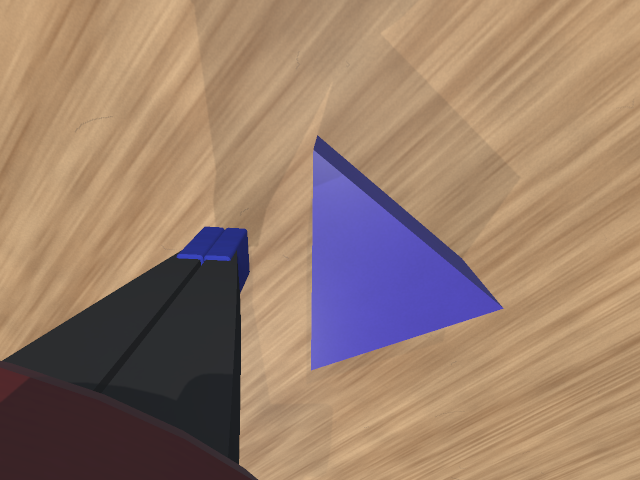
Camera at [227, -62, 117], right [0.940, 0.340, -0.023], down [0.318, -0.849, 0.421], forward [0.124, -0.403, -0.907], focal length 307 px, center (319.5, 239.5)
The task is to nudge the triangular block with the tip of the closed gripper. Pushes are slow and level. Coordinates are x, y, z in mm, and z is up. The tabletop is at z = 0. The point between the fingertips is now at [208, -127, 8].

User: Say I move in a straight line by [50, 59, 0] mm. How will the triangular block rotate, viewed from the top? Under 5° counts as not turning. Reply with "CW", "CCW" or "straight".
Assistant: CW

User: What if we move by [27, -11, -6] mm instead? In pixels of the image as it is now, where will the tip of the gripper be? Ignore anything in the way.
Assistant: [285, 285]
